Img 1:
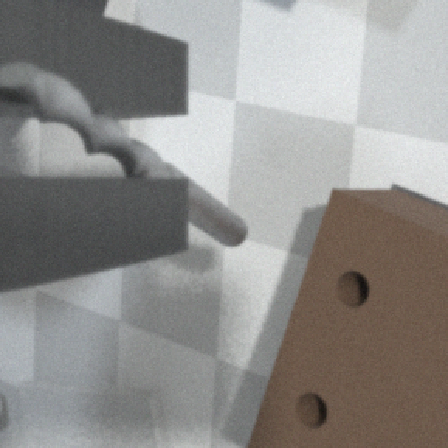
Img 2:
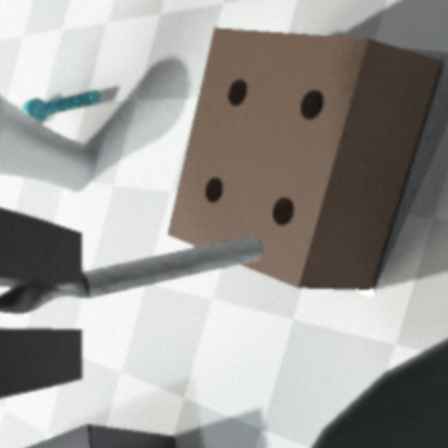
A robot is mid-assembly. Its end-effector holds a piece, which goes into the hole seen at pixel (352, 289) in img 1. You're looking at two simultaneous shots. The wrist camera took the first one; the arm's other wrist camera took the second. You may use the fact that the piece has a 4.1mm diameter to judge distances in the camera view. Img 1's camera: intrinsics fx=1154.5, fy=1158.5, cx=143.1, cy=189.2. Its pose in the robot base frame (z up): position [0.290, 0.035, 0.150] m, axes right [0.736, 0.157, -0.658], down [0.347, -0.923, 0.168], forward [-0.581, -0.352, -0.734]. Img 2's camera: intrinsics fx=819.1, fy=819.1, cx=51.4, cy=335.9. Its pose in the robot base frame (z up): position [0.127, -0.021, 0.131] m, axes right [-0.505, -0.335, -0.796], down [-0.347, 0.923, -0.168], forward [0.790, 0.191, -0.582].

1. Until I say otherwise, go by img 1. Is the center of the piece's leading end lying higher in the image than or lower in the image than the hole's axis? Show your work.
Leading end at (233, 232), hole at (352, 289)
Gap along the axis ≈ 15.6 mm
Pushed straight in, it lands at (296, 229)
Its miss has a component of 64.1 px up in the image
Scale that way ≈ 7.42 px/mm
Offset = 64.1 / 7.42 = 8.6 mm
So: higher
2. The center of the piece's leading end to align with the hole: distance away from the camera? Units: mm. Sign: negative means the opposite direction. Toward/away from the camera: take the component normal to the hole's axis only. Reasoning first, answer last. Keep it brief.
Img 1: leading end at (233, 232), hole at (352, 289)
Img 2: leading end at (256, 247), hole at (283, 211)
Let g be the gap along the axis, d the offset away from img 1's camera, and s the offset downward in img 1
s ≈ -8.6 mm
In img 1 it looks 13.8 mm out along the axis: 0.47 g + 0.88 d + 0.05 s = 13.8
In img 2 it looks 3.1 mm out along the axis: 0.67 g - 0.7 d + 0.23 s = 3.1
Solving: g = 15.7 mm, d = 7.8 mm
So: -7.8
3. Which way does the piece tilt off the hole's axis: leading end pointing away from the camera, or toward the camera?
away
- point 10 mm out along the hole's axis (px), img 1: (315, 294)
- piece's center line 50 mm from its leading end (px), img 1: (81, 123)
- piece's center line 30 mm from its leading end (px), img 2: (72, 288)
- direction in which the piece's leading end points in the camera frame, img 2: [0.94, -0.22, 0.24]
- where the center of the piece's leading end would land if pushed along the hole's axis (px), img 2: (324, 252)
